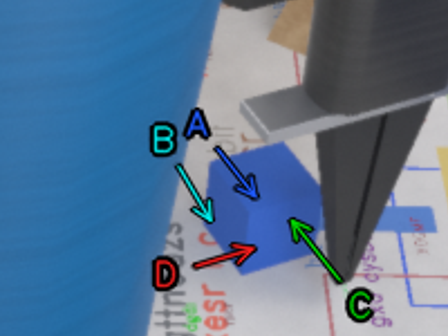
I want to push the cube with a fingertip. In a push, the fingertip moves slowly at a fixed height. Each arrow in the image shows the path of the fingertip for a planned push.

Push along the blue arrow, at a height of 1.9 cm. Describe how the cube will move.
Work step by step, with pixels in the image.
The push goes from (217, 148) to (255, 196).
In the image, it goes mostly down.
The center of mass is at (262, 207).
The push's line passes through the center of mass.
Pushing down, through the center of mass, slides it with almost no turn.
Answer: It slides along with almost no turn.
